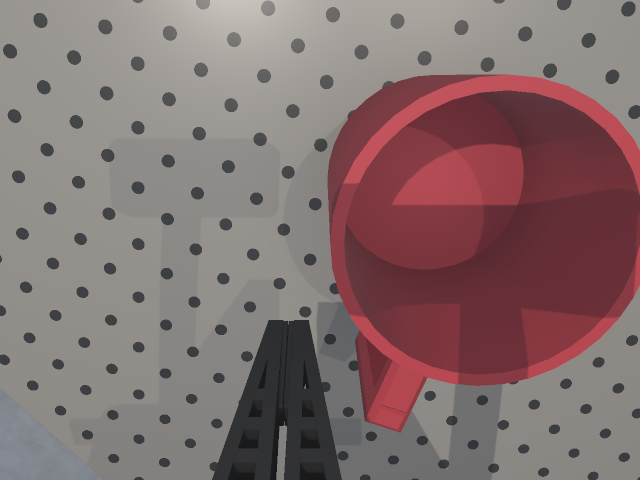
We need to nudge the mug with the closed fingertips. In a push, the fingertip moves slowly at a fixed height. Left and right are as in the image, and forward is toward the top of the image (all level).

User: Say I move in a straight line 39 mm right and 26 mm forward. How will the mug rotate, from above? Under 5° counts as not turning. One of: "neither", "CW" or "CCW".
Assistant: CW

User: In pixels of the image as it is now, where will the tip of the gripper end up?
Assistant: [424, 247]

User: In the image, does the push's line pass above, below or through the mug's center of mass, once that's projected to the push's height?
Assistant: Above it
